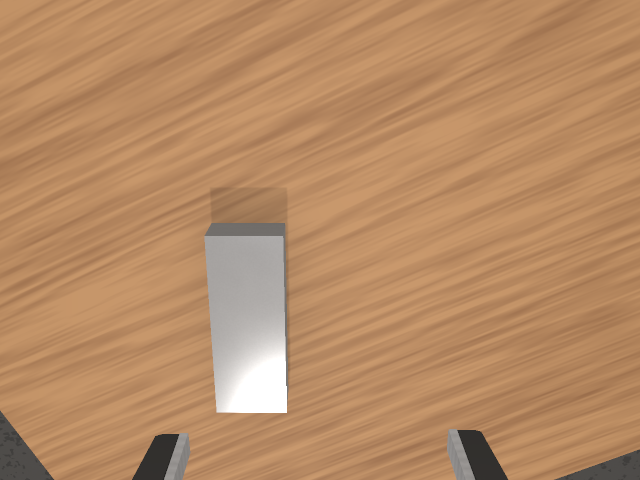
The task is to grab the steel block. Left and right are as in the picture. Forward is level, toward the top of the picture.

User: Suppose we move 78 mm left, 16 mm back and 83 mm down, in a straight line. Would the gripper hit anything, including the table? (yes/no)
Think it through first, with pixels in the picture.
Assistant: Path of the gripper's tip: (318, 440) to (114, 331)
Height above the table: 139 mm to 56 mm
Nothing is in the way.
Answer: no
